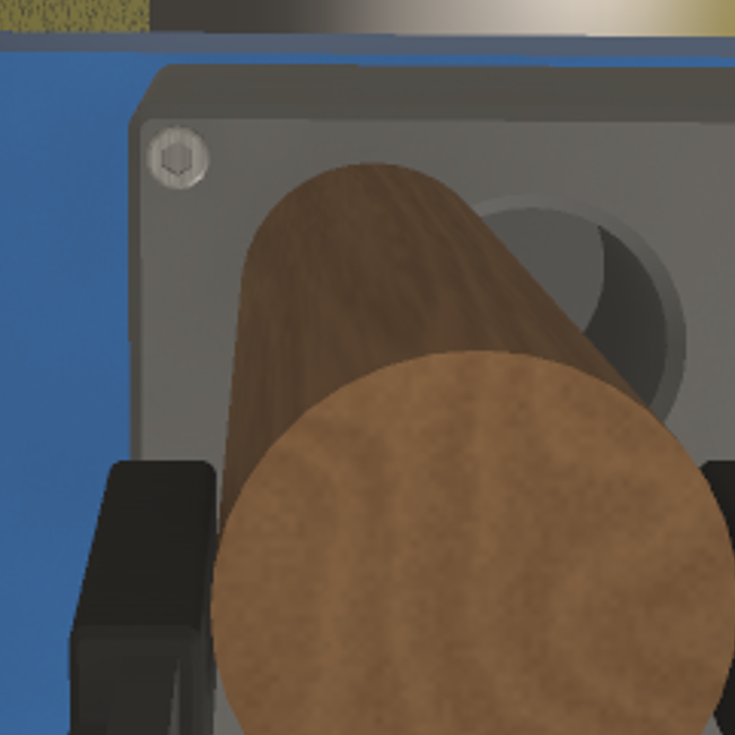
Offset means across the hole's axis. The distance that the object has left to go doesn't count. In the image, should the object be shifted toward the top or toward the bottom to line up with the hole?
Toward the bottom
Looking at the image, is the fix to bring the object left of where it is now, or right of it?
The fix is to bring it right.
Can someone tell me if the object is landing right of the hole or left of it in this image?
It's landing left of it.
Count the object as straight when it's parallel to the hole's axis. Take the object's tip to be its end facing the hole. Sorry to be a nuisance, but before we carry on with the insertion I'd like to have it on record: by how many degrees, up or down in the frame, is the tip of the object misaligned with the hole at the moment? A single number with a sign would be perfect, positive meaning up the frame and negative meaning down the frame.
-2.9°
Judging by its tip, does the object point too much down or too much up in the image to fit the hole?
down
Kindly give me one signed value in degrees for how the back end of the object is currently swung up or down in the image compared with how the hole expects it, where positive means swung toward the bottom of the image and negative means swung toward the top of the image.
-2.9°
